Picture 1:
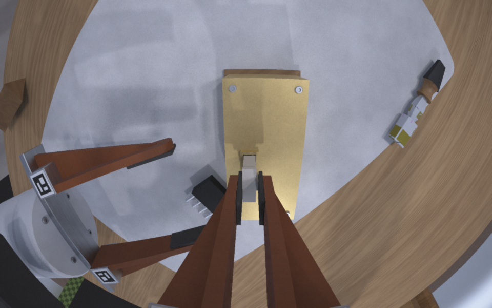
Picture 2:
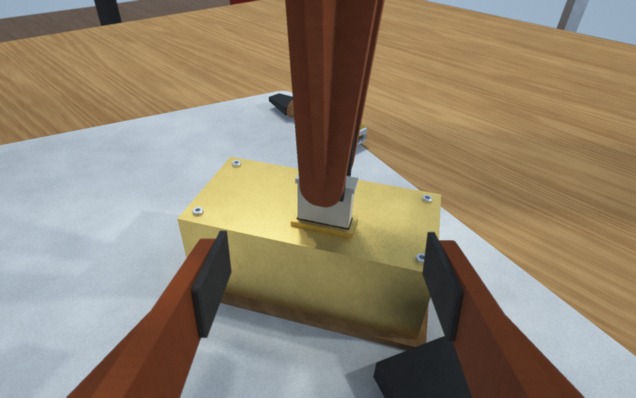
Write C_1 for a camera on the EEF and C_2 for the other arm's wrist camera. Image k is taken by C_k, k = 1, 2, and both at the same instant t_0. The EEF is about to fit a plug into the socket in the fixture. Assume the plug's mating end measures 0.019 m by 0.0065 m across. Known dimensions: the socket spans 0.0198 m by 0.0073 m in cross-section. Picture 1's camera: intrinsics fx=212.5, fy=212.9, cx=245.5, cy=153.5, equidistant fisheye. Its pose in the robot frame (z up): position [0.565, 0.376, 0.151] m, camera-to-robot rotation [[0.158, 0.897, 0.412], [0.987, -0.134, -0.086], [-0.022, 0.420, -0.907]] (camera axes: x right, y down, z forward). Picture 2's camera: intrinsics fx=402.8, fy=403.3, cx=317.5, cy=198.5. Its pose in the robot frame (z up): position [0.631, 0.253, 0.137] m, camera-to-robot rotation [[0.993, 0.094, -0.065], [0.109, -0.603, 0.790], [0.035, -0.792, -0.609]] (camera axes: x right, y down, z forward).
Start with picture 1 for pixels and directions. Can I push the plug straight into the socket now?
Yes. It's lined up and straight, so guide it straight in.
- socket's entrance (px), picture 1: x=249, y=169
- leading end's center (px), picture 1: x=249, y=169
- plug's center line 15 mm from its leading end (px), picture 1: x=249, y=183
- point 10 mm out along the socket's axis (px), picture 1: x=249, y=178
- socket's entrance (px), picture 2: x=324, y=218
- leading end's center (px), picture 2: x=324, y=218
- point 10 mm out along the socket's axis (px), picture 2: x=326, y=196
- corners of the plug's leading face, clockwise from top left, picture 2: x=302, y=207, x=351, y=217, x=348, y=228, x=297, y=218
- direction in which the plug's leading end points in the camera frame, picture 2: [-0.04, 0.79, 0.61]
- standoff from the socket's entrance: 0.1 mm
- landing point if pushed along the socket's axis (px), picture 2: x=324, y=218
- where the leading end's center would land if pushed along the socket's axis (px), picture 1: x=249, y=169
